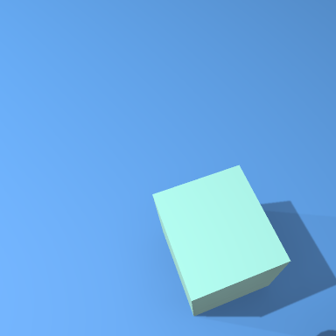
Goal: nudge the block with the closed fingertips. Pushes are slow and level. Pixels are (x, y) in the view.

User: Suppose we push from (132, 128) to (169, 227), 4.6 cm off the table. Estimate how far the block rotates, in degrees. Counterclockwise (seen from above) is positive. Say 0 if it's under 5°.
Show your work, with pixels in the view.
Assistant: In the view, it goes mostly down.
The center of mass is at (215, 243). Projected to the push's height, it's at (217, 230).
The push's line passes left of the center of mass.
Pushing down, left of the center of mass, turns it counterclockwise.
Answer: 28
